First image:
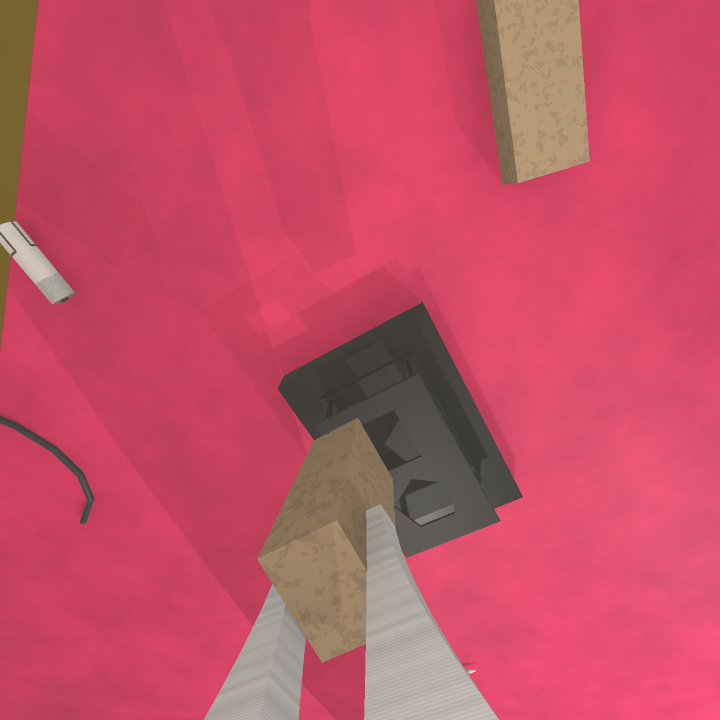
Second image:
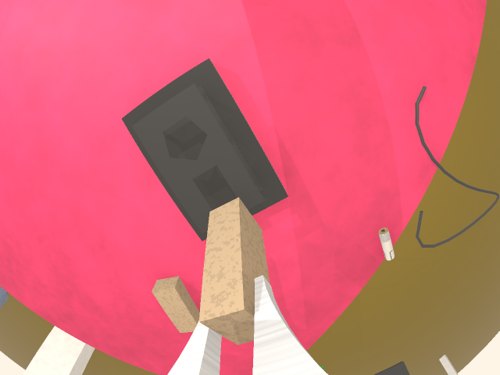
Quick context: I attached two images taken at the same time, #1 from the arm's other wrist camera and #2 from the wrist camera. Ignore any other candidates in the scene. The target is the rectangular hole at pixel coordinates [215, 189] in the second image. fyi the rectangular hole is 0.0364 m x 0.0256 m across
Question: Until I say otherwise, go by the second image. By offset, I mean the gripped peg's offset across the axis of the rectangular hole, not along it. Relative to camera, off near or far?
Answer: Far
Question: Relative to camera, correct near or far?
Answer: Near
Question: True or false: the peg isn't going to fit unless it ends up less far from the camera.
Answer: True
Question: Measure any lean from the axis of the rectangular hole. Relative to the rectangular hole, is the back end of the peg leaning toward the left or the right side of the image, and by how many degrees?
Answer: Toward the right side, 5.1 degrees
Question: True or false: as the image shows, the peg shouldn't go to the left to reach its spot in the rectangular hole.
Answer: False
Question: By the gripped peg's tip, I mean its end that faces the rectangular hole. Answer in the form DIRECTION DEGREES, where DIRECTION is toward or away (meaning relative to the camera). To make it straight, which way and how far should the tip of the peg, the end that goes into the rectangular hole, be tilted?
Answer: away 12.3
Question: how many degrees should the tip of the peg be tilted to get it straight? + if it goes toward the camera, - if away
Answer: -12.3°
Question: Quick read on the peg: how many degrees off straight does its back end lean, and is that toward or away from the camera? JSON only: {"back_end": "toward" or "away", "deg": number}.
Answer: {"back_end": "away", "deg": 12.3}
